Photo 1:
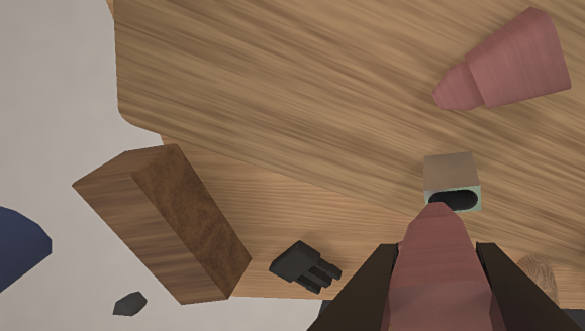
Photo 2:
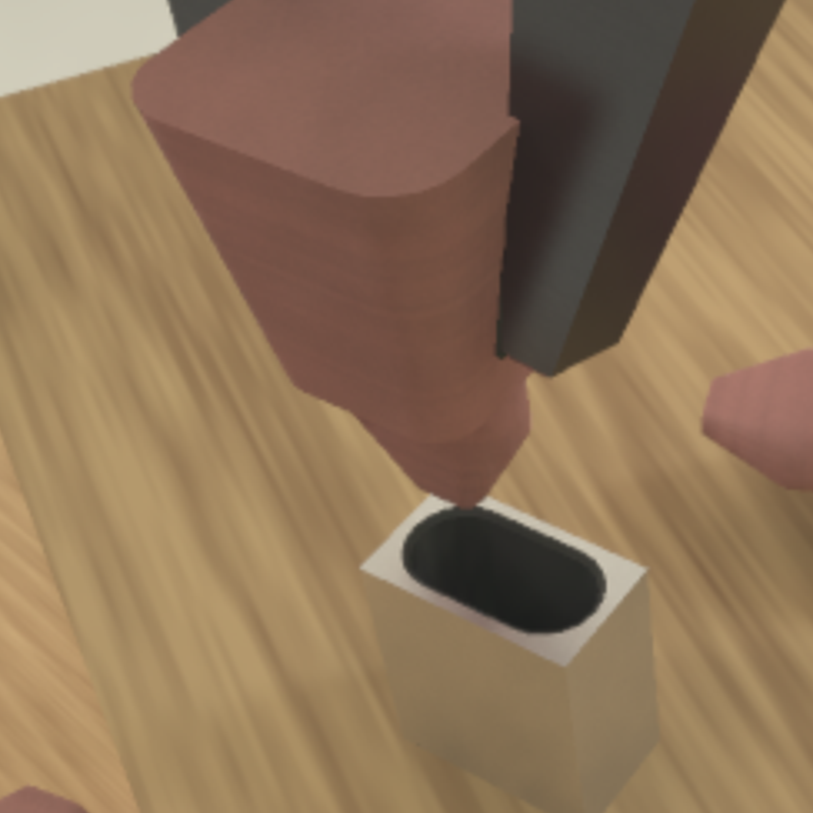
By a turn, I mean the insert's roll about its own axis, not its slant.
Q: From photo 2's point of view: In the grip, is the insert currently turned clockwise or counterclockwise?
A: Counterclockwise

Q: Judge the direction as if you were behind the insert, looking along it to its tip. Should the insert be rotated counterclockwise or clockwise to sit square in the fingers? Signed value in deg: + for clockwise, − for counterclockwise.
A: 7

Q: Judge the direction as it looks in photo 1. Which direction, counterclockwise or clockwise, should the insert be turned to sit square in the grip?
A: Clockwise

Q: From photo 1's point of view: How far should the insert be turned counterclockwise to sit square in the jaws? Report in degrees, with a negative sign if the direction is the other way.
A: -7
